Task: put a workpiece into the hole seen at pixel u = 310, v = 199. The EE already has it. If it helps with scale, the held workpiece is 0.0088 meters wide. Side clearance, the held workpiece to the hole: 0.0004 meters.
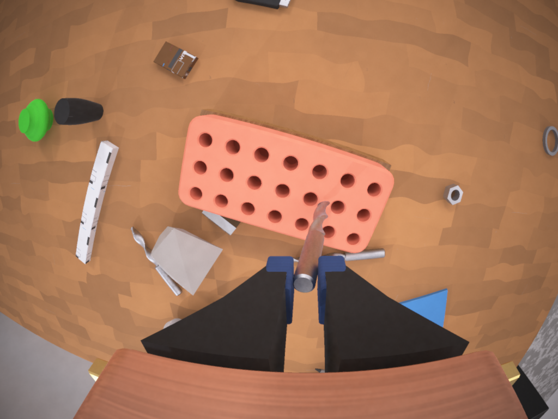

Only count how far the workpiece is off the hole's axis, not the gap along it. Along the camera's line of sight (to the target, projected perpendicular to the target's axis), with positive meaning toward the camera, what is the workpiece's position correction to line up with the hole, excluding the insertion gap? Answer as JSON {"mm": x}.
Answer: {"mm": 2.8}

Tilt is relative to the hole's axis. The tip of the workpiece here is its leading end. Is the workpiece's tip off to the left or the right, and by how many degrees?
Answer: The right, 9°

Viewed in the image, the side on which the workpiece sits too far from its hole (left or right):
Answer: Right

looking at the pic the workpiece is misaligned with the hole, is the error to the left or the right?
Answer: to the right

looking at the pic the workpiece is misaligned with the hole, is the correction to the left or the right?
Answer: to the left
